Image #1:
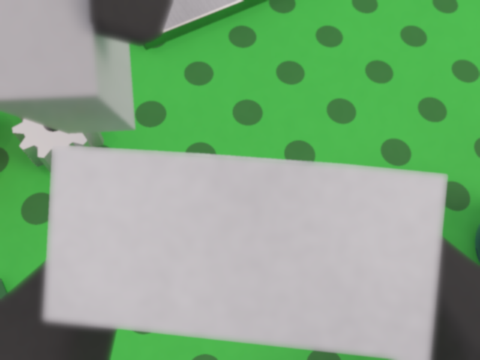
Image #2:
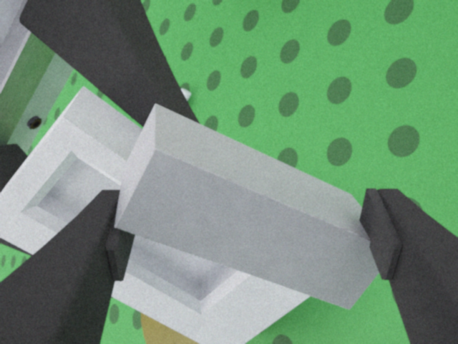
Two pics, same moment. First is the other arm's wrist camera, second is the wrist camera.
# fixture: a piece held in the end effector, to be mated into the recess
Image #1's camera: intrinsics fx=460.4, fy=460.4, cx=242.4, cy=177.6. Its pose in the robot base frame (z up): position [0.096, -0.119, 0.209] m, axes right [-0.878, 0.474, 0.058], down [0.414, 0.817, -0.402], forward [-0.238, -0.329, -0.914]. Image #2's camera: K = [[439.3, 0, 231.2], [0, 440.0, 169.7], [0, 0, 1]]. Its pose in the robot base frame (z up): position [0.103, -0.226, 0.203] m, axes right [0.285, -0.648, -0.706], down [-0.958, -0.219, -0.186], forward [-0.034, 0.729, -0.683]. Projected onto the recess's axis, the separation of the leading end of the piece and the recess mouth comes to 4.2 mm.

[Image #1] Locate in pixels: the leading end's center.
(78, 120)

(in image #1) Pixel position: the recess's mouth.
(248, 158)

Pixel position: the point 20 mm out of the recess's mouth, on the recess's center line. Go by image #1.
(257, 25)

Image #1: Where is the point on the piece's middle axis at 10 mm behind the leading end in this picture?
(73, 59)

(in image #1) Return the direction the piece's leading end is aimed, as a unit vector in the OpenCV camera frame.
[0.07, 1.00, 0.02]

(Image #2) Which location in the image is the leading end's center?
(243, 181)

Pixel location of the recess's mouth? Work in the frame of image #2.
(145, 243)

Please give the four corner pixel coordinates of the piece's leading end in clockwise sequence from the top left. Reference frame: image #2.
(155, 103), (350, 194), (314, 244), (123, 168)

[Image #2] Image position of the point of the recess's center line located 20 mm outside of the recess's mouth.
(132, 314)

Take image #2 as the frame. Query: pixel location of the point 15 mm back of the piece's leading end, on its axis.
(259, 223)

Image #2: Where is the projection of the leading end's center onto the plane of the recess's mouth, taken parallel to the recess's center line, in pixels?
(242, 170)

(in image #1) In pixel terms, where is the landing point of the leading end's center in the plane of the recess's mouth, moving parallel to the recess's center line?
(76, 145)

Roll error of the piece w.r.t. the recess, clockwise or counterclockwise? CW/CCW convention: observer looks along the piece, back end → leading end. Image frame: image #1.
Counterclockwise

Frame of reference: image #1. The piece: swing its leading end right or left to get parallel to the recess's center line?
Left

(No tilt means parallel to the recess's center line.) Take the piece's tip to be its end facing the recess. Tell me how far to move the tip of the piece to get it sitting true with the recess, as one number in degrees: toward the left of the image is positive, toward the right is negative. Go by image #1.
8°

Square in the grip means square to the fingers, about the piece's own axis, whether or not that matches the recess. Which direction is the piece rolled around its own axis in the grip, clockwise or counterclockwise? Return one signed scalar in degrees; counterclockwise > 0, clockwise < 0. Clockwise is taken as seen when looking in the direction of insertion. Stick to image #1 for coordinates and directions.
-29

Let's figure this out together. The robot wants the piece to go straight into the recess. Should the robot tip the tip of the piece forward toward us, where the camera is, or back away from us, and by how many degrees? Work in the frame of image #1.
Back away from us, 3 degrees.

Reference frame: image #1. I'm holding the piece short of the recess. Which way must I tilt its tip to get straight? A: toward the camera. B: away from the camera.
B

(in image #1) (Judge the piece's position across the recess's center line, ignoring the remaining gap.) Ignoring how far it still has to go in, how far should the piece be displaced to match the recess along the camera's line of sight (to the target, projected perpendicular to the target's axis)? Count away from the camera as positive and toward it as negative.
-11.1 mm

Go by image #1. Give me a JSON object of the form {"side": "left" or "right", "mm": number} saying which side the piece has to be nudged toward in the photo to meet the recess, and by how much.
{"side": "right", "mm": 26.9}

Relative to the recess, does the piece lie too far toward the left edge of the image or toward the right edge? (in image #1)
It lies too far toward the left edge.
